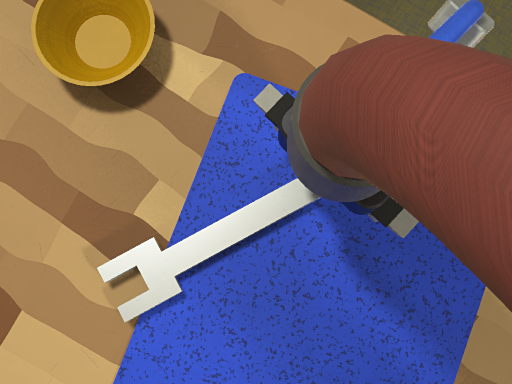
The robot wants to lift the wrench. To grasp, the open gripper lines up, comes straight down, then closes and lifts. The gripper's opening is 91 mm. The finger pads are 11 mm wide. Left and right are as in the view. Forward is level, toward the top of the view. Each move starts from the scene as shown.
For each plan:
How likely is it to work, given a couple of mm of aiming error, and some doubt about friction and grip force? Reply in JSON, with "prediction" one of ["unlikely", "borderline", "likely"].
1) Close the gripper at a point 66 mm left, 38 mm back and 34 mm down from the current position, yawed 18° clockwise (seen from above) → {"prediction": "likely"}
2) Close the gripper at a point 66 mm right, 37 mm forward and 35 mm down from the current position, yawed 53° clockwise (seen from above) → {"prediction": "unlikely"}
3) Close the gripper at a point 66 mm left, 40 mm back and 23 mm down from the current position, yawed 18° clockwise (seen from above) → {"prediction": "unlikely"}
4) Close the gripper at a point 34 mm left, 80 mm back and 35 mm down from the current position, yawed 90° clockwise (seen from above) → {"prediction": "unlikely"}
